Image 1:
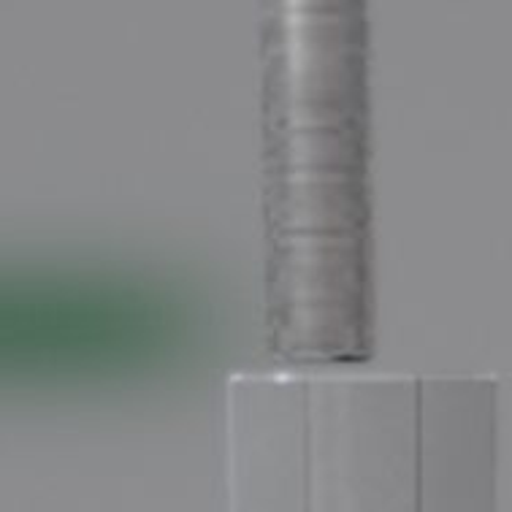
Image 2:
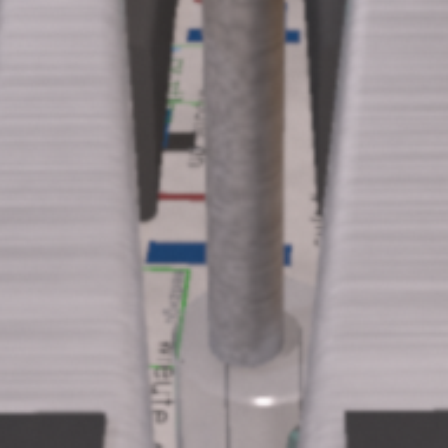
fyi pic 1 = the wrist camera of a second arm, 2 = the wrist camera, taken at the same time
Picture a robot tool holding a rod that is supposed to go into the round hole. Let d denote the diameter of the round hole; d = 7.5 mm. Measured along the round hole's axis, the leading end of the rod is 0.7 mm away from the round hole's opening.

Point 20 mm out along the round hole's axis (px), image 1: [360, 46]
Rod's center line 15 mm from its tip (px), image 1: [317, 117]
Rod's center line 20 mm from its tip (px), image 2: [244, 165]
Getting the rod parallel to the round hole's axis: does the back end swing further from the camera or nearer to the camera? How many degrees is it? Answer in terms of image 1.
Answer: 0°
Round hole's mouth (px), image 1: [362, 373]
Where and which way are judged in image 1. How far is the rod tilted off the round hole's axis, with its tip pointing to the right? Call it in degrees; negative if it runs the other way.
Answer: 0
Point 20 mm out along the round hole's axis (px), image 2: [262, 157]
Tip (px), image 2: [246, 343]
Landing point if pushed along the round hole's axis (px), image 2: [246, 349]
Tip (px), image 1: [319, 362]
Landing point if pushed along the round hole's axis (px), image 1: [319, 373]
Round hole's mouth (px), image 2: [263, 333]
